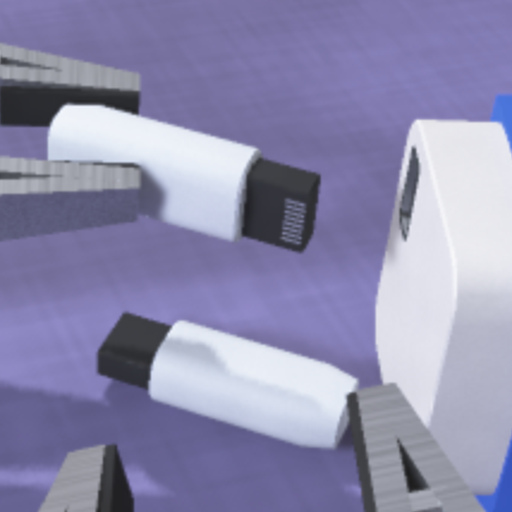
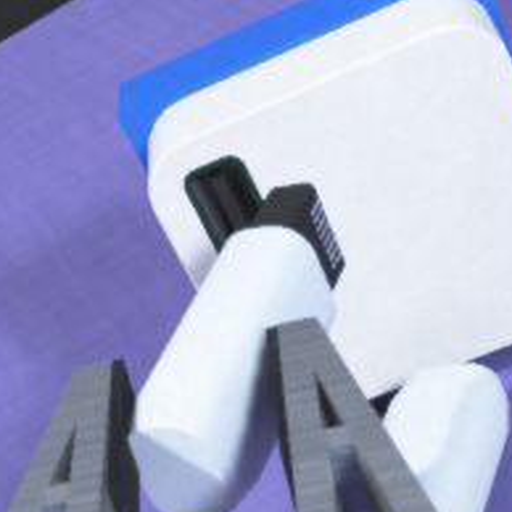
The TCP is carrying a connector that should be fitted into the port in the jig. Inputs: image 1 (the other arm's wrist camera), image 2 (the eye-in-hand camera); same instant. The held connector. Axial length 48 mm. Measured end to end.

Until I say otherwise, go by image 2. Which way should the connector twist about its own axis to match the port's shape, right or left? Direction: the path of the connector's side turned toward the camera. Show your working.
Across its tip, its midline runs from (285, 230) to (331, 224)
Matched to the port, that would run from (286, 231) to (330, 222)
So it's rolled about 3° right
Answer: Left

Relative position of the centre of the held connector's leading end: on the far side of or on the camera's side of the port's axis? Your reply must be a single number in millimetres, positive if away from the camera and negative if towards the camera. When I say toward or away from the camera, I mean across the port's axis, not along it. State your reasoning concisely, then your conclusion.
Image 2: tip at (308, 227), port at (232, 211)
Image 1: tip at (311, 214), port at (409, 193)
Let g be the gap along the axis, d the offset away from image 2's camera, and s the offset to the right in image 2
s ≈ 9.9 mm
In image 2 it looks 3.0 mm out along the axis: 0.44 g + 0.9 d - 0.04 s = 3.0
In image 1 it looks 16.5 mm out along the axis: 0.98 g + 0.16 d - 0.12 s = 16.5
Solving: g = 18.9 mm, d = -5.5 mm
Answer: -5.5

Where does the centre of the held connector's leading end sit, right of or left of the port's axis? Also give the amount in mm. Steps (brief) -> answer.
Tip at (308, 227), port at (232, 211)
Gap along the axis ≈ 19.0 mm
Pushed straight in, it lands at (297, 166)
Its miss has a component of 70.6 px right
Scale that way ≈ 7.13 px/mm
Offset = 70.6 / 7.13 = 9.9 mm
Answer: Right, 9.9 mm

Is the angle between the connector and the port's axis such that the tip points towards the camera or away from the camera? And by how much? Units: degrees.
Towards, 7°

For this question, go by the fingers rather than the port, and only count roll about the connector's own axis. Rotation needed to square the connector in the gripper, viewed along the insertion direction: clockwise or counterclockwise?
Clockwise

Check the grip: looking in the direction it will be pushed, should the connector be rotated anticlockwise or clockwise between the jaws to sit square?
It should be rotated clockwise between the jaws.

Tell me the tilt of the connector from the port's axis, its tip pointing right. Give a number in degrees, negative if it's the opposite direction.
22

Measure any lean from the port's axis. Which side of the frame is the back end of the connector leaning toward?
Left
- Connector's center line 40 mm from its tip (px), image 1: (101, 155)
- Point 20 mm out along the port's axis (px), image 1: (299, 189)
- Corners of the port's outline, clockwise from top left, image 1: (413, 148), (418, 171), (405, 237), (400, 214)
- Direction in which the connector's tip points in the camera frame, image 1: [0.92, 0.30, -0.24]
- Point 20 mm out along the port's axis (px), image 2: (238, 278)
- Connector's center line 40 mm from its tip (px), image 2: (204, 427)
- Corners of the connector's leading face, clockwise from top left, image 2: (267, 187), (313, 179), (348, 267), (303, 272)
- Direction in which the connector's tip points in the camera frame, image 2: [0.38, -0.63, 0.68]
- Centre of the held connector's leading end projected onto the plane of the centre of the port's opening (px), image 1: (420, 218)

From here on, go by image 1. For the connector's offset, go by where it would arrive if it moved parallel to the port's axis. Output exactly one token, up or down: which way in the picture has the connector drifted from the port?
down

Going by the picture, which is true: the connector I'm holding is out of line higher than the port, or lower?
lower
